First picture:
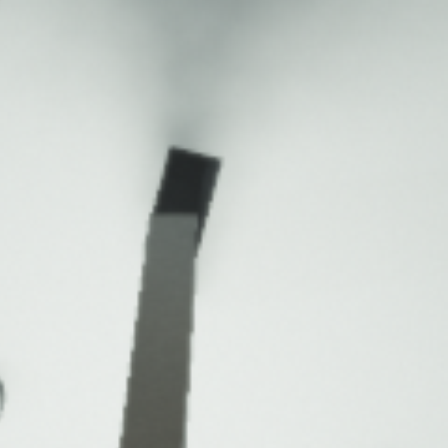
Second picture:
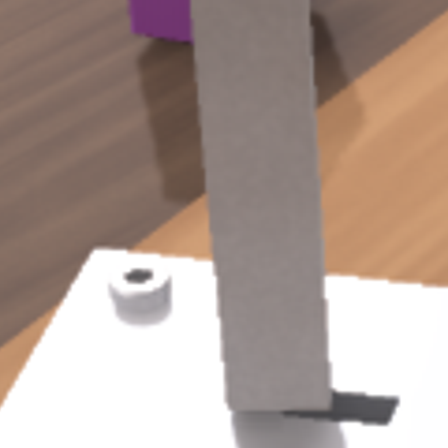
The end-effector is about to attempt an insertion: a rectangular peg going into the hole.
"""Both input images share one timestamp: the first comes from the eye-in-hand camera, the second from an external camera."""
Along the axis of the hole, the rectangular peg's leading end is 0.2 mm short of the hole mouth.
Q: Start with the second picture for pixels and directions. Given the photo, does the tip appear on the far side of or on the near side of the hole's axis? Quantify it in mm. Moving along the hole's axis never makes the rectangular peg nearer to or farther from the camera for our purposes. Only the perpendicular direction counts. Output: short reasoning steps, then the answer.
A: The second picture: tip at (279, 399), hole at (341, 405)
The first picture: tip at (172, 261), hole at (183, 203)
Let g be the gap along the axis, d the offset away from the second picture's camera, and s the offset to the right in the second picture
s ≈ -4.7 mm
In the second picture it looks 0.7 mm out along the axis: 0.83 g + 0.56 d + 0.01 s = 0.7
In the first picture it looks -0.4 mm across the axis (right is positive): -0.99 d - 0.14 s = -0.4
Solving: g = 0.2 mm, d = 1.1 mm
Answer: far side, 1.1 mm
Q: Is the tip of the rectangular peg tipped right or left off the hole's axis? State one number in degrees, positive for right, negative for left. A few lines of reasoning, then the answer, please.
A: Tip at (279, 399)
30 mm back along its center line: (253, 42)
If it were straight, that would be at (253, 42)
The difference has a component of 0.0 px right
At about 14.29 px/mm, that's 0.0 / 14.29 = 0.0 mm
Its rear end leans asin(0.0 / 30) = 0° that way
Answer: 0
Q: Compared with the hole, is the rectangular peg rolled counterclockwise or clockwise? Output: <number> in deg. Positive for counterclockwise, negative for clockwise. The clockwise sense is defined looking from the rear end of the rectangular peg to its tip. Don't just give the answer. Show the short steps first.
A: Across its tip, its midline runs from (227, 400) to (331, 399)
Matched to the hole, that would run from (229, 393) to (330, 405)
So it's rolled about 13° counterclockwise
Answer: 13
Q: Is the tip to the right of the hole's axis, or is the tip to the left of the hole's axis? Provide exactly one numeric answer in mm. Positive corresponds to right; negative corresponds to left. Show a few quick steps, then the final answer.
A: Tip at (279, 399), hole at (341, 405)
Gap along the axis ≈ 0.2 mm
Pushed straight in, it lands at (279, 401)
Its miss has a component of 61.7 px left
Scale that way ≈ 13.18 px/mm
Offset = 61.7 / 13.18 = 4.7 mm
Answer: -4.7
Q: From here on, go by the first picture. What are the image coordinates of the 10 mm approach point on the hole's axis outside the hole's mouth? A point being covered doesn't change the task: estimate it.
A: (179, 247)
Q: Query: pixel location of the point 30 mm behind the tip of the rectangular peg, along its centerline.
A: (156, 424)
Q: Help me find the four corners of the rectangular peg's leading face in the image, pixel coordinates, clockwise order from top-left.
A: (149, 212), (197, 213), (194, 311), (147, 309)
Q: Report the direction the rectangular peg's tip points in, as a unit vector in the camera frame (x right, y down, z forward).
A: [0.03, -0.22, 0.97]
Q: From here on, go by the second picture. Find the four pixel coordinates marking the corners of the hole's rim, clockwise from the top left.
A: (295, 384), (402, 397), (389, 428), (280, 415)
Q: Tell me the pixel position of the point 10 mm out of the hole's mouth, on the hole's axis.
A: (335, 293)
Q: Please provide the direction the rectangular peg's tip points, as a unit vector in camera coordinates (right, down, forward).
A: [-0.01, 0.74, 0.67]
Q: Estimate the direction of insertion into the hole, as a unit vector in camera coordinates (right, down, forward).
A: [-0.01, 0.74, 0.67]
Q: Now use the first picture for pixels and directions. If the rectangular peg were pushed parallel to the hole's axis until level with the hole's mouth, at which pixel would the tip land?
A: (172, 261)
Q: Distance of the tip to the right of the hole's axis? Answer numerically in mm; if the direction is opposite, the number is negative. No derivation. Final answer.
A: -0.4
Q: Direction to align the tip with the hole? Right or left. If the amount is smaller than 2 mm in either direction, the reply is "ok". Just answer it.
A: ok
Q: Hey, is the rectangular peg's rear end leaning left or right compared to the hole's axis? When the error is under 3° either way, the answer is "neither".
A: neither
